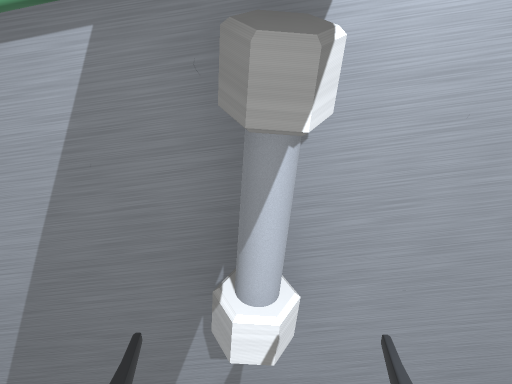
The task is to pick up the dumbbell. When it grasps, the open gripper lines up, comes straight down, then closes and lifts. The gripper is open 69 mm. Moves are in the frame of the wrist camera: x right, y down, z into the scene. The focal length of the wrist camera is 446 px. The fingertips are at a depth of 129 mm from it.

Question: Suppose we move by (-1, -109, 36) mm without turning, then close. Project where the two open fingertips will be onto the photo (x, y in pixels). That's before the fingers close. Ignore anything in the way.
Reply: (165, 9) and (352, 8)

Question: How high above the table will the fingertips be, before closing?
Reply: 18 mm

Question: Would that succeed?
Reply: No.
